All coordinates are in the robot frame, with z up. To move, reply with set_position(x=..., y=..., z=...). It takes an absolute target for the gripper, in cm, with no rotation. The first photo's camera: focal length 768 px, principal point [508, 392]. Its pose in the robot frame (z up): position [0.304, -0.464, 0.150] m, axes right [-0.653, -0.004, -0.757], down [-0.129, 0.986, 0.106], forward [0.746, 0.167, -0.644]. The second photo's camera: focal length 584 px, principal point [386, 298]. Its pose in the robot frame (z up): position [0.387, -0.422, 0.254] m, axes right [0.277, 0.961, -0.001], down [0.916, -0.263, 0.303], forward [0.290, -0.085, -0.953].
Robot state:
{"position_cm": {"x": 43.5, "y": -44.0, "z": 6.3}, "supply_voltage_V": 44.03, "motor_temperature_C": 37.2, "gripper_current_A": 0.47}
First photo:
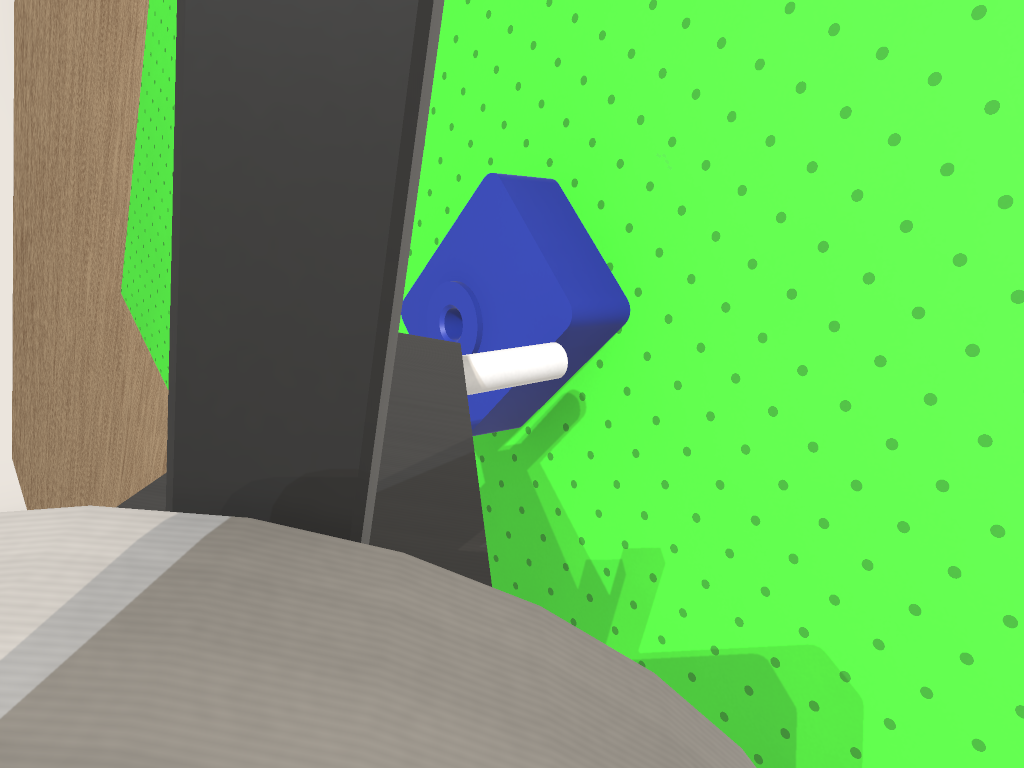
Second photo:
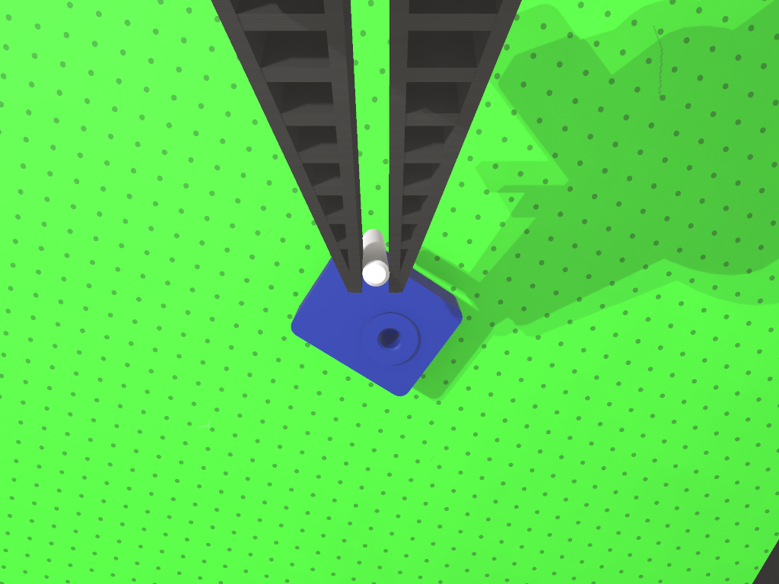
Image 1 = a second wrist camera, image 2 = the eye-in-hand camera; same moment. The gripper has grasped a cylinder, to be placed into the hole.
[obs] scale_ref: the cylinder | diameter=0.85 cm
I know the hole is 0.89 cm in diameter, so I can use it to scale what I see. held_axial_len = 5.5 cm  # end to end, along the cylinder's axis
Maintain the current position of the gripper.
set_position(x=43.5, y=-44.0, z=6.3)
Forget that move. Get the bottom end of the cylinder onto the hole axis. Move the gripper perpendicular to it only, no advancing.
set_position(x=47.9, y=-44.5, z=6.3)
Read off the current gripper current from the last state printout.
0.47 A
